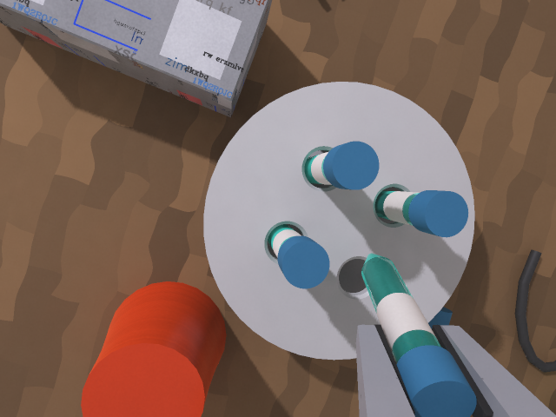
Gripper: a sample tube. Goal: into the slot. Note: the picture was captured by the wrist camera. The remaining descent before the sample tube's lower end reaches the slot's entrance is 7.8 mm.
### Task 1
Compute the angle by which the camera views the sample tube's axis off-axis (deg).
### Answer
32°
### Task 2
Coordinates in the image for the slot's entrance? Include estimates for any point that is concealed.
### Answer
[357, 277]
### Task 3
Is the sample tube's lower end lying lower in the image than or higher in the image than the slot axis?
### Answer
Higher
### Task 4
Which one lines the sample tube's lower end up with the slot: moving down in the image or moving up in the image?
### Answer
Down
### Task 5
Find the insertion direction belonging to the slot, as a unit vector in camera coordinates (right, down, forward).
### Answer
[-0.13, -0.08, 0.99]
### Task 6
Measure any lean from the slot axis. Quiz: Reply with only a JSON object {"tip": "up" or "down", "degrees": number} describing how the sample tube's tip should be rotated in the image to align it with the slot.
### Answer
{"tip": "down", "degrees": 17}
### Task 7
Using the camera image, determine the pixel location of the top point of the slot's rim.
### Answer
[358, 259]
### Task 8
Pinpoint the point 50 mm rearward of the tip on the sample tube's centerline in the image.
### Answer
[426, 371]
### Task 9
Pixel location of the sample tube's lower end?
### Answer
[371, 256]
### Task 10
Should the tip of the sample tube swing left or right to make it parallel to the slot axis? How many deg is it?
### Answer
Left, 7°
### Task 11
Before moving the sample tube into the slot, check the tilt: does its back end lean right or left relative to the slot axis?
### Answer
Left
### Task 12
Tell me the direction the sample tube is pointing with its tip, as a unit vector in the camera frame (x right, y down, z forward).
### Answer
[0.00, -0.37, 0.93]
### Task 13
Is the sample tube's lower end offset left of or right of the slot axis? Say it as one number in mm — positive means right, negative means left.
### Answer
2
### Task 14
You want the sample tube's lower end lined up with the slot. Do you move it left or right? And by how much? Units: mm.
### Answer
Left, 2 mm
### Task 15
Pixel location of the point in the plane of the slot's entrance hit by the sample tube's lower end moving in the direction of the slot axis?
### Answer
[363, 252]
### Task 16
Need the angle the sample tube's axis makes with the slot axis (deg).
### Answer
18°
